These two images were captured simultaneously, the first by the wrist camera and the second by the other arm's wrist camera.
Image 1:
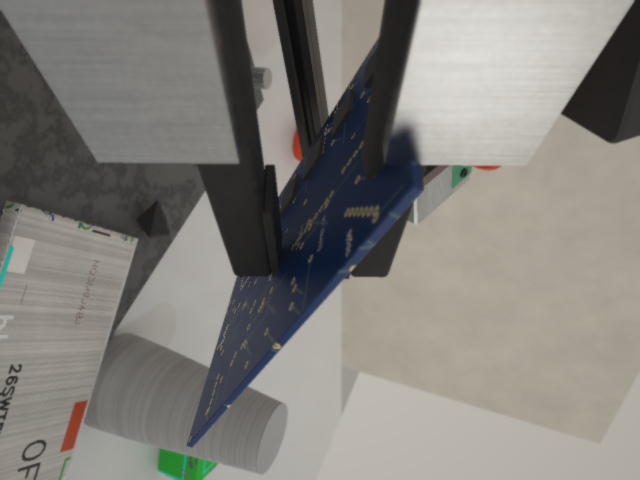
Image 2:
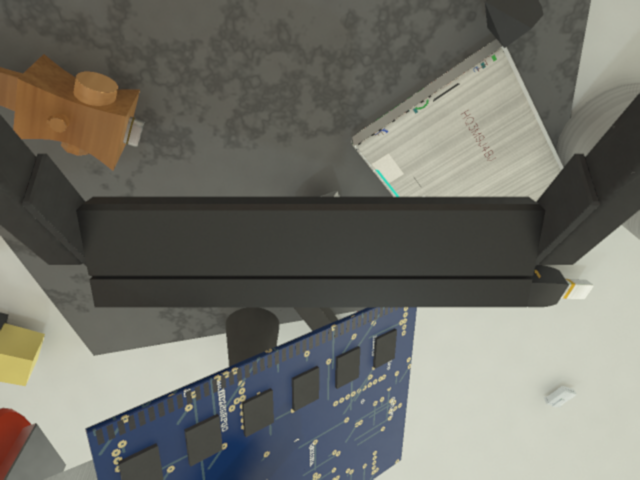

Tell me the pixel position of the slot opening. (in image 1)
x=312, y=149

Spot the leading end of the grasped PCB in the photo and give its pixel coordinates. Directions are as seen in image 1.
x=307, y=154

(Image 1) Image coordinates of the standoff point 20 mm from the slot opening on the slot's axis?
x=307, y=188

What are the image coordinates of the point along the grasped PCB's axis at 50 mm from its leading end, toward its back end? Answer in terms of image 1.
x=281, y=286

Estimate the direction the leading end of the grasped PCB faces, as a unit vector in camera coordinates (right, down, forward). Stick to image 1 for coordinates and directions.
[0.11, -0.67, 0.74]

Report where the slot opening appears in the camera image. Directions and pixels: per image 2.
x=310, y=299

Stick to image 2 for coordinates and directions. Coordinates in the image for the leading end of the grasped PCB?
x=287, y=343

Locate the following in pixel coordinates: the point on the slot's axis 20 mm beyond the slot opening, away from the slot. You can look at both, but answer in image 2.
x=310, y=370

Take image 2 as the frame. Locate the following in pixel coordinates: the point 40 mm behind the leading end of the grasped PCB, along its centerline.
x=289, y=465

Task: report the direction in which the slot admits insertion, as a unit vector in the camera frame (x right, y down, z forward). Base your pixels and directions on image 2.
[0.00, -0.93, -0.37]

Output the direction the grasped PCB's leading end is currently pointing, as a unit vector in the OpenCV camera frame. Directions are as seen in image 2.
[0.00, -0.92, -0.40]

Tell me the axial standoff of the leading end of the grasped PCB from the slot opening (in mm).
11.8 mm

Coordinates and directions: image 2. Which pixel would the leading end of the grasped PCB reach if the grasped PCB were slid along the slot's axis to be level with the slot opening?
x=286, y=300

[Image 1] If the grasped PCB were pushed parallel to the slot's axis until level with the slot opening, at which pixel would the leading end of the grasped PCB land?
x=311, y=133

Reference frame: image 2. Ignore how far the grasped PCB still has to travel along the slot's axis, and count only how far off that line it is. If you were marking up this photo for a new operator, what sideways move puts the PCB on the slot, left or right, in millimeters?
Right, 5.7 mm

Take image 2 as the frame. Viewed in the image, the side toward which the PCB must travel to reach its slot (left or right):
Right

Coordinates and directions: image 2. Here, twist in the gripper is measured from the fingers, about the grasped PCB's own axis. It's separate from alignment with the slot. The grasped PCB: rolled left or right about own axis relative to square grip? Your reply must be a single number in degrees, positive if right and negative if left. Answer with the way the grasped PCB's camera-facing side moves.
28

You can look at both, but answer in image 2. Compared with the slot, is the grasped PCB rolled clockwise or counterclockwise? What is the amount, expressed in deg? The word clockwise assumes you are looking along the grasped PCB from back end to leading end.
Clockwise, 36°

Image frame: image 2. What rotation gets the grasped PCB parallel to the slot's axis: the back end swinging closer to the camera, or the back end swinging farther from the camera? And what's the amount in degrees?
Closer, 1°
